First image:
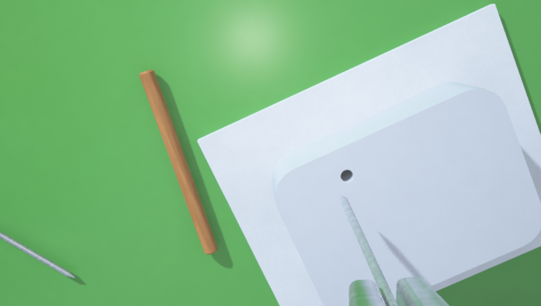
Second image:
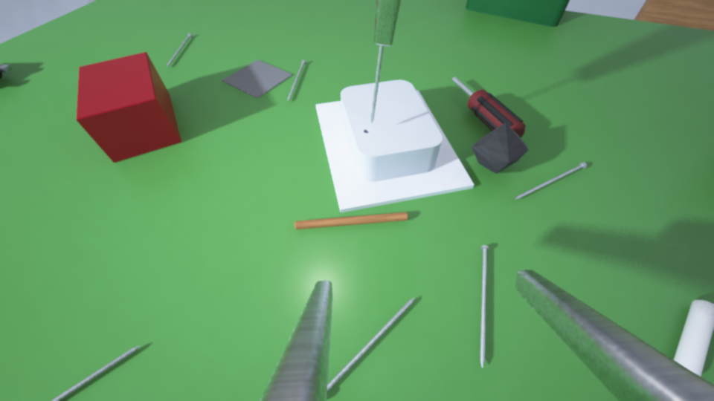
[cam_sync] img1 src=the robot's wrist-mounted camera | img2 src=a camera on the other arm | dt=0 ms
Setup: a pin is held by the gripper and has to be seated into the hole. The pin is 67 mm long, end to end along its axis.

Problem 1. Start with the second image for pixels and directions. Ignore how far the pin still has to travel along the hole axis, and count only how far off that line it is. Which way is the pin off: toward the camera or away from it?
Toward the camera, 3.7 mm.
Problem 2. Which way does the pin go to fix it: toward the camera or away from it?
Away from the camera, 3.7 mm.
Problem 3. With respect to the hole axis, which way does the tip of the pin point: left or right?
left
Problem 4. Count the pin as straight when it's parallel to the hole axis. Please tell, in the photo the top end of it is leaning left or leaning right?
right
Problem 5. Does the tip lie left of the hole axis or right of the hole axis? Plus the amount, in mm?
right, 3.3 mm
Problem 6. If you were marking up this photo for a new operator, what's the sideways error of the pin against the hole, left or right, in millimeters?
Right, 3.3 mm
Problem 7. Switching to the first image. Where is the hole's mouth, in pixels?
(347, 176)
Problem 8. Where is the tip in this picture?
(342, 196)
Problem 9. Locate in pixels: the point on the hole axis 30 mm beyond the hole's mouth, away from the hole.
(366, 204)
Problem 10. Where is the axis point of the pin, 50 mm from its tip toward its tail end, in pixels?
(380, 280)
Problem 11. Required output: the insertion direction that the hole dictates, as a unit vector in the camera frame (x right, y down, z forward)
[-0.04, -0.21, 0.98]
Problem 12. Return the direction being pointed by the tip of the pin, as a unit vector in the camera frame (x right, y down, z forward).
[-0.04, -0.29, 0.96]
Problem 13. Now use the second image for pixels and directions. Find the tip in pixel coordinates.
(371, 123)
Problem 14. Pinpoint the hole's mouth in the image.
(366, 131)
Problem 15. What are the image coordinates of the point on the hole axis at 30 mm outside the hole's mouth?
(367, 92)
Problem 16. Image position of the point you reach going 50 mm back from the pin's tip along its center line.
(381, 48)
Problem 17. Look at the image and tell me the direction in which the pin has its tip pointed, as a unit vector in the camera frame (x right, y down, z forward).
[-0.07, 0.60, 0.80]
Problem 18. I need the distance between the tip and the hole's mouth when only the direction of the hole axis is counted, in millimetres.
9.4 mm
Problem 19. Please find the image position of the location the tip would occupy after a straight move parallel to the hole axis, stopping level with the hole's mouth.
(371, 134)
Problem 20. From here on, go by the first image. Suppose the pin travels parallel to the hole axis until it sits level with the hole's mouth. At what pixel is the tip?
(337, 187)
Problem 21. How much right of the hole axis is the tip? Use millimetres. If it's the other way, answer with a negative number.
-3.1
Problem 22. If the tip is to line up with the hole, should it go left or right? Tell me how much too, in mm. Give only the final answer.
right, 3.1 mm
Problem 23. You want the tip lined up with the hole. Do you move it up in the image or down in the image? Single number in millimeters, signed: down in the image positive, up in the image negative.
-3.9
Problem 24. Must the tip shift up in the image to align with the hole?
yes
